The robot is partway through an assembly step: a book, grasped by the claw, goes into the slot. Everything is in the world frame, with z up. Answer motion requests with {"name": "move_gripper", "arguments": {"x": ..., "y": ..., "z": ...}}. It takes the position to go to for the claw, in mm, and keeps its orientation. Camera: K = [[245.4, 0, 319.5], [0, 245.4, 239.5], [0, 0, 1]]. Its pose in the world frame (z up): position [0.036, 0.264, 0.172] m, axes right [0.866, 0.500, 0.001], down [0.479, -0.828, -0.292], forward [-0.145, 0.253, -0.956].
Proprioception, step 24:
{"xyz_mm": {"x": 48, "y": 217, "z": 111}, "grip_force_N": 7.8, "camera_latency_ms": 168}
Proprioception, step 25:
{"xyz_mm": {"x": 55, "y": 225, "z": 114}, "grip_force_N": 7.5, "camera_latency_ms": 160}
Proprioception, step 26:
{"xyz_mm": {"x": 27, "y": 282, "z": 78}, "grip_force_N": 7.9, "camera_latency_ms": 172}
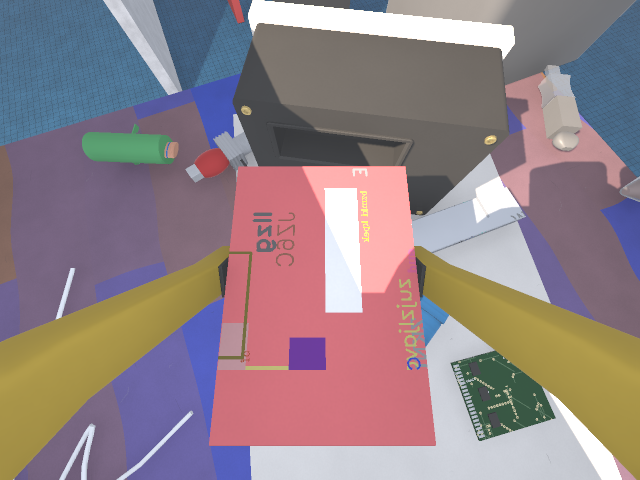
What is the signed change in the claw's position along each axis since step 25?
{"x": -28, "y": 57, "z": -36}

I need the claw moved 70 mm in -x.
{"name": "move_gripper", "arguments": {"x": -43, "y": 282, "z": 78}}

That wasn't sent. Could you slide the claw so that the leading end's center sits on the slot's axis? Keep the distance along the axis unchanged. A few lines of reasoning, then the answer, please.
Now at {"x": 27, "y": 282, "z": 78}
Move by {"x": 4, "y": 1, "z": -18}
x: 27 + 4 = 31
y: 282 + 1 = 283
z: 78 - 18 = 60
Answer: {"name": "move_gripper", "arguments": {"x": 31, "y": 283, "z": 60}}
